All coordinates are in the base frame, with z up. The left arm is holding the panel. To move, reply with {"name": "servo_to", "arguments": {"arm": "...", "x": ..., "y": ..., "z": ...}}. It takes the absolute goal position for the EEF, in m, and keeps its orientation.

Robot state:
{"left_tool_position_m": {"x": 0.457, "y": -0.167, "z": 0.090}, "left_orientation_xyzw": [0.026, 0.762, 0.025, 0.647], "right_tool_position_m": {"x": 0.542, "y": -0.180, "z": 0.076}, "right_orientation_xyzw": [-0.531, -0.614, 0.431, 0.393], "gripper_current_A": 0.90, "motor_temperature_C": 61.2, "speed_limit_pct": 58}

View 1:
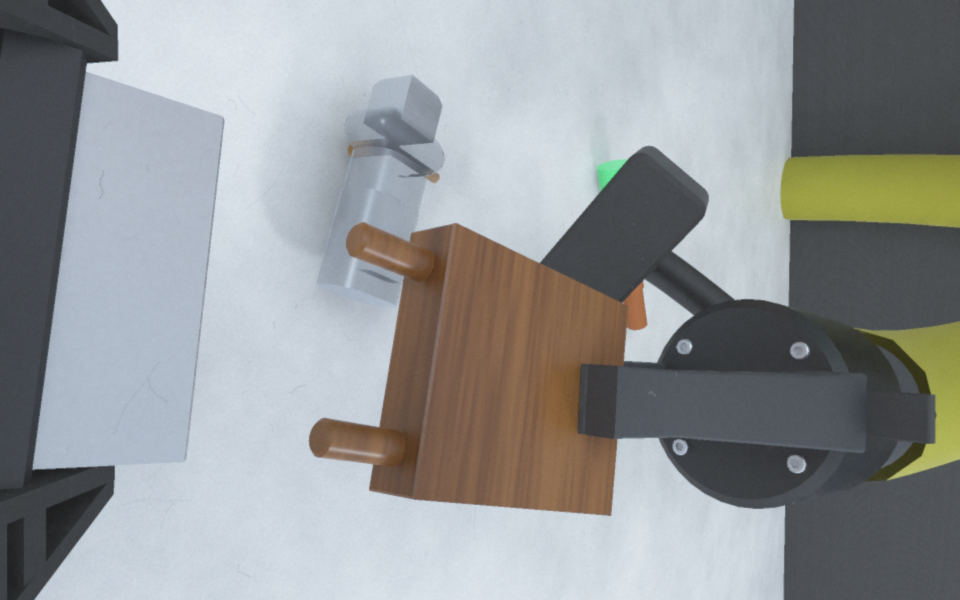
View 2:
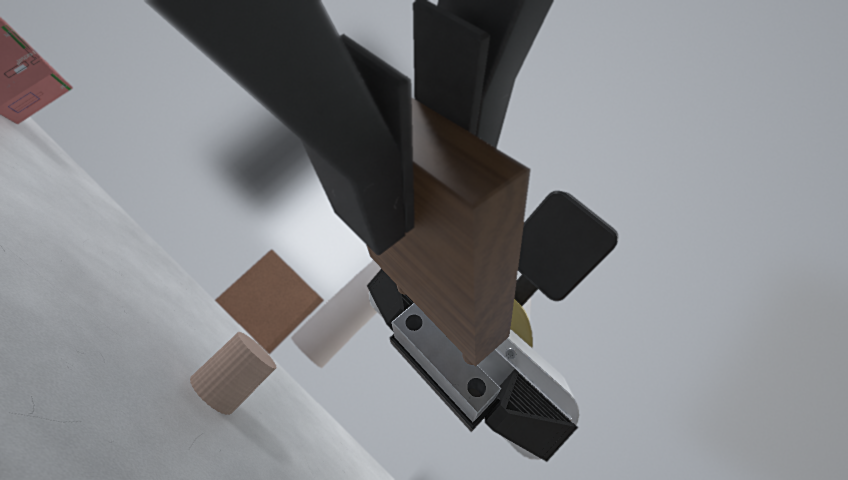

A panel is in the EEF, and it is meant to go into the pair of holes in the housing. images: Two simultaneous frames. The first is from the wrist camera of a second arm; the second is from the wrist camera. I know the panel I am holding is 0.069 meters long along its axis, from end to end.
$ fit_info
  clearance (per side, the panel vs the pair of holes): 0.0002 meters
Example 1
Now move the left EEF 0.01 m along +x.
{"name": "servo_to", "arguments": {"arm": "left", "x": 0.467, "y": -0.167, "z": 0.090}}
